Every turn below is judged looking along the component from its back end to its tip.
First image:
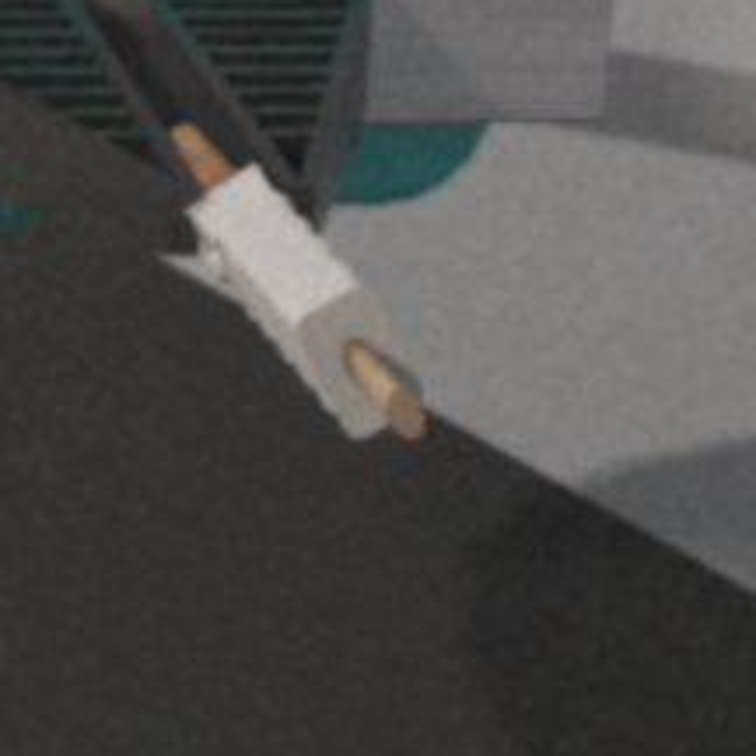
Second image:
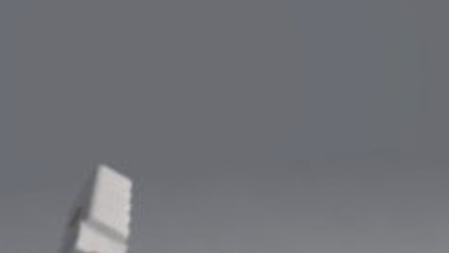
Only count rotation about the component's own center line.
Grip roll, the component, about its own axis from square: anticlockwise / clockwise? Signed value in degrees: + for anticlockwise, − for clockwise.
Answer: -30
